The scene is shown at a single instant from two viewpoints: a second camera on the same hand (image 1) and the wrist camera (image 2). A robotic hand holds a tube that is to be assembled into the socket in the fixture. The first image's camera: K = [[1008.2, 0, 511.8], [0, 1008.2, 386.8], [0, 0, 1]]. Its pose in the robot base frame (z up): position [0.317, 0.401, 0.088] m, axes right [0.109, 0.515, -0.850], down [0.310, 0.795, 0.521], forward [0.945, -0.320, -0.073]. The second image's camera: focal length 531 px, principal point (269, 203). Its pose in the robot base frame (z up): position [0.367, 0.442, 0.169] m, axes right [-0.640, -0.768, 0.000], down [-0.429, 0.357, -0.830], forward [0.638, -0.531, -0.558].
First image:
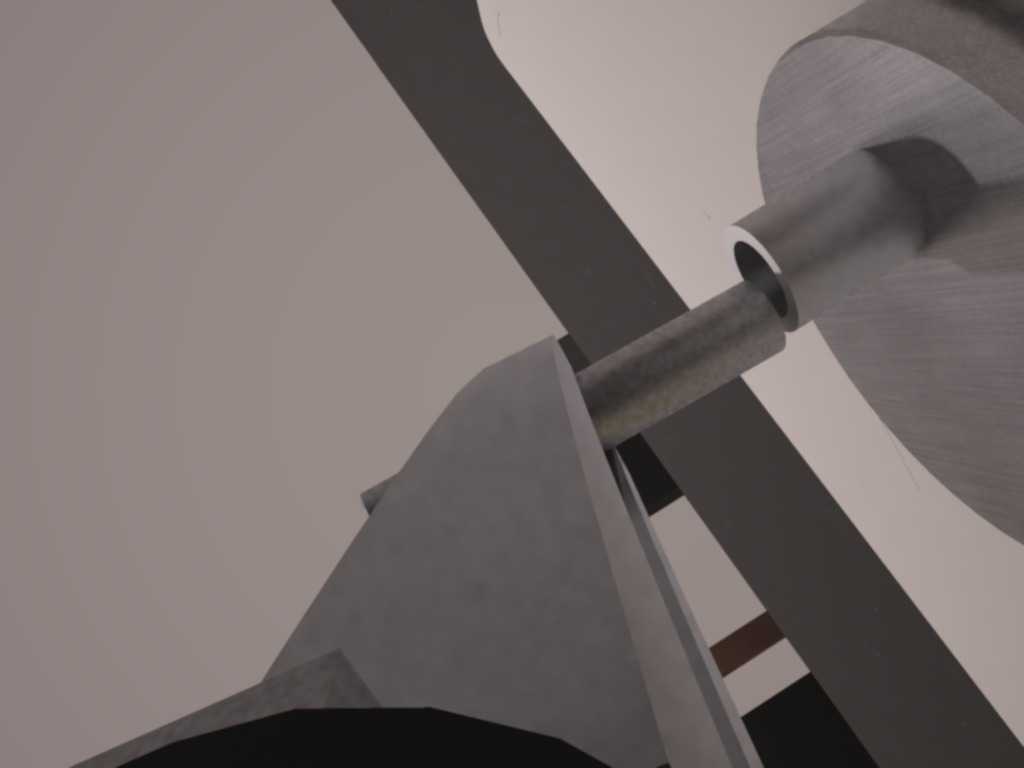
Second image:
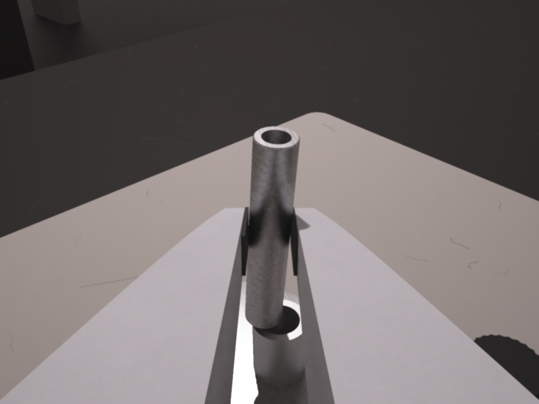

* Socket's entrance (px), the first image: (760, 279)
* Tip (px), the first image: (761, 316)
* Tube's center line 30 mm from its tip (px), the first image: (597, 408)
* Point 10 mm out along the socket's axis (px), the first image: (706, 312)
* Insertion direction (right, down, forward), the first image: [0.85, -0.52, 0.07]
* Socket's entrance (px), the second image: (279, 319)
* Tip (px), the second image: (263, 314)
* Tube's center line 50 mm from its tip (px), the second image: (272, 193)
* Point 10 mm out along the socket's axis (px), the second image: (280, 298)
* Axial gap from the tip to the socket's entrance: 2.1 mm
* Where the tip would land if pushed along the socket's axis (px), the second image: (263, 318)
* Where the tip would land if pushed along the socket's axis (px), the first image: (772, 309)
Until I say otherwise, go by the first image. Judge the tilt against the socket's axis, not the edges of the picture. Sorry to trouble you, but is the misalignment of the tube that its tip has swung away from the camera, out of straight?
Yes
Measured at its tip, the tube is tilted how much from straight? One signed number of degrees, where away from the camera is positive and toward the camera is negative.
+3°
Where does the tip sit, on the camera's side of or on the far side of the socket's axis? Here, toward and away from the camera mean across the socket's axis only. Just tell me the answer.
Far side
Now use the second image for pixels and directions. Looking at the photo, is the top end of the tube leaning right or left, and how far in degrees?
Right, 3°
